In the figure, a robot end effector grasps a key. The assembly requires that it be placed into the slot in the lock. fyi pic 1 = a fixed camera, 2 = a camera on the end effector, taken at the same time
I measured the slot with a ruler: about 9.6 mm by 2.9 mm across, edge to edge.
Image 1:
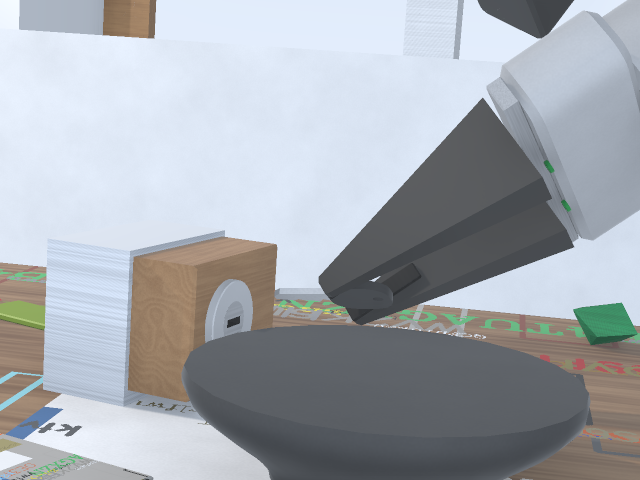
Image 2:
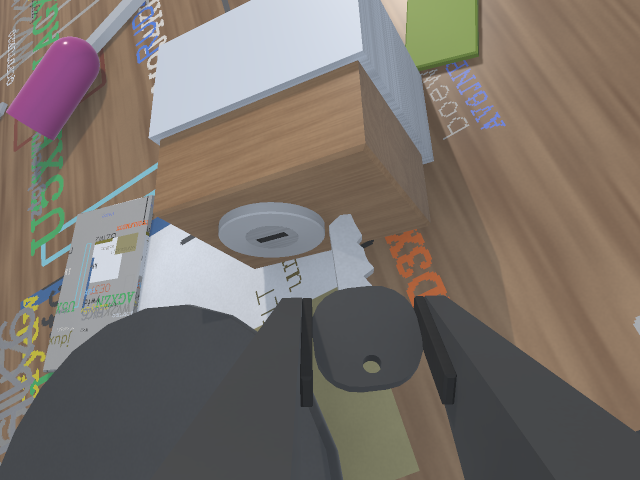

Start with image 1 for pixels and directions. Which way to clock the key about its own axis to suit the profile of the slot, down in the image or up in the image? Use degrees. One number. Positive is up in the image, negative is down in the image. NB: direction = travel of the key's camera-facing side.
-28

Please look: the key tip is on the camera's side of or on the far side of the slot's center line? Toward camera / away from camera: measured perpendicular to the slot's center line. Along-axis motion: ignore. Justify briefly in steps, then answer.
Image 1: leading end at x=275, y=294, slot at x=233, y=321
Image 2: leading end at x=345, y=217, slot at x=272, y=237
Let g be the gap along the axis, d the offset away from image 1's camera, and s the offset downward in image 1
s ≈ -12.3 mm
In image 1 it looks 13.6 mm out along the axis: 0.89 g + 0.46 d + 0.01 s = 13.6
In image 2 it looks 18.3 mm across the axis (right is positive): 0.95 d + 0.32 s = 18.3
Solving: g = 3.3 mm, d = 23.4 mm
=> far side

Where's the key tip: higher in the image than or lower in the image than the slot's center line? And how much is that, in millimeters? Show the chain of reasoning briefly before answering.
Leading end at x=275, y=294, slot at x=233, y=321
Gap along the axis ≈ 3.4 mm
Pushed straight in, it lands at x=267, y=293
Its miss has a component of 33.6 px up in the image
Scale that way ≈ 2.74 px/mm
Offset = 33.6 / 2.74 = 12.3 mm
=> 12.3 mm higher

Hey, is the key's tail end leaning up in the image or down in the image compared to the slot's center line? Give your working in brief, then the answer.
Leading end at x=275, y=294
30 mm back along its center line: x=353, y=294
If it were straight, that would be at x=349, y=306
The difference has a component of 12.4 px up in the image
At about 2.74 px/mm, that's 12.4 / 2.74 = 4.5 mm
Its tail end leans asin(4.5 / 30) = 9° that way, so its leading end points down in the image
=> up

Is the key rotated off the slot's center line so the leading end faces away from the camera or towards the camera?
towards

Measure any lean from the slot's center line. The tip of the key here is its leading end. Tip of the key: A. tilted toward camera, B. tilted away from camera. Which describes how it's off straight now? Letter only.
A

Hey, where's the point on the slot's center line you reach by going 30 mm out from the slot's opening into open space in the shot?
x=309, y=335

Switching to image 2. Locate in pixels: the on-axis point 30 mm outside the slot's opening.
x=272, y=342

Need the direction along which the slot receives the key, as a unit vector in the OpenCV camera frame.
[-0.04, -0.91, 0.42]

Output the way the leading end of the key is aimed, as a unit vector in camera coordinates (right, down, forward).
[-0.11, -0.82, 0.57]

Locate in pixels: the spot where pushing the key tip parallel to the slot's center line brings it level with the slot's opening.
x=344, y=205

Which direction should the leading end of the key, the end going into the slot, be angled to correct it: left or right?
right

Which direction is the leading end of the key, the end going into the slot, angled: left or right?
left
